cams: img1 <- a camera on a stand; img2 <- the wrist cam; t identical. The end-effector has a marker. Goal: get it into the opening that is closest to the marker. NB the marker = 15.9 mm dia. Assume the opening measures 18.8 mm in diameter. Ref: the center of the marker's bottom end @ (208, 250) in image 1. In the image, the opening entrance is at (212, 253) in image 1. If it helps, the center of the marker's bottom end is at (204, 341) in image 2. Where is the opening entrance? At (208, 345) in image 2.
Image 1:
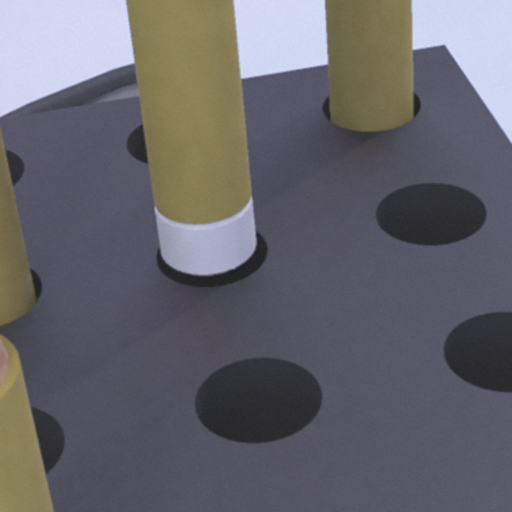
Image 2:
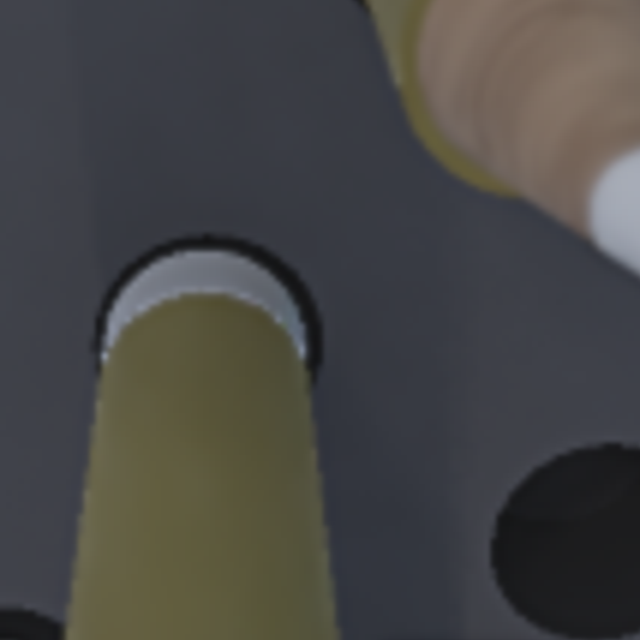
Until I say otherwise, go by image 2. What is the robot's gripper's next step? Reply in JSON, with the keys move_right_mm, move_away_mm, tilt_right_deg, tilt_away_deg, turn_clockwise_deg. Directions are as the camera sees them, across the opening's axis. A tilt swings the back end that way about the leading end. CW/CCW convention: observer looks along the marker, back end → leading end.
{"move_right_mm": 0.4, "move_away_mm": 0.8, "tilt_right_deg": 0, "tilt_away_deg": 0, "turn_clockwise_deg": 0}
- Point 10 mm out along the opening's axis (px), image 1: (206, 203)
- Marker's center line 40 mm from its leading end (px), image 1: (183, 35)
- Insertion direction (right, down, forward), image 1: [0.08, 0.80, 0.60]
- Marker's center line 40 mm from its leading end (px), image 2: (202, 561)
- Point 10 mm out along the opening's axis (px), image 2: (208, 391)
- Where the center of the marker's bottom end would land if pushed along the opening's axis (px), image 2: (204, 336)
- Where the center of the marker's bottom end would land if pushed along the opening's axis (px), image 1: (209, 256)
